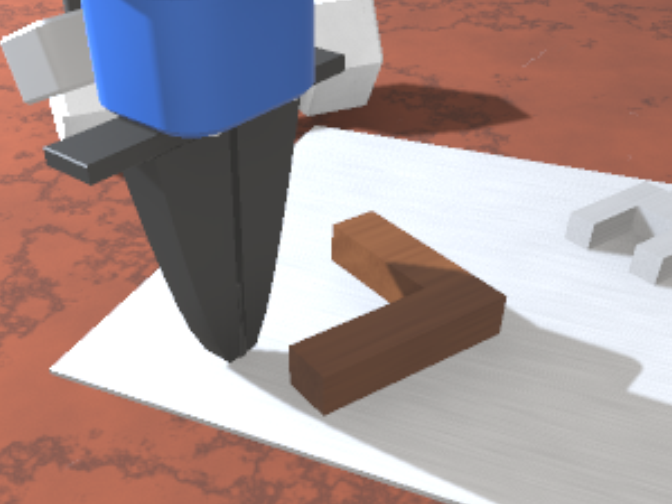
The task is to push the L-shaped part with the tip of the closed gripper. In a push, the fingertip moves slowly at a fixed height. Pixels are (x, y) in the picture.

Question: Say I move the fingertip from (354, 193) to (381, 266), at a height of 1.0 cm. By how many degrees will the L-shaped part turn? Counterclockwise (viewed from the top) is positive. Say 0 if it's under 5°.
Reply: 0
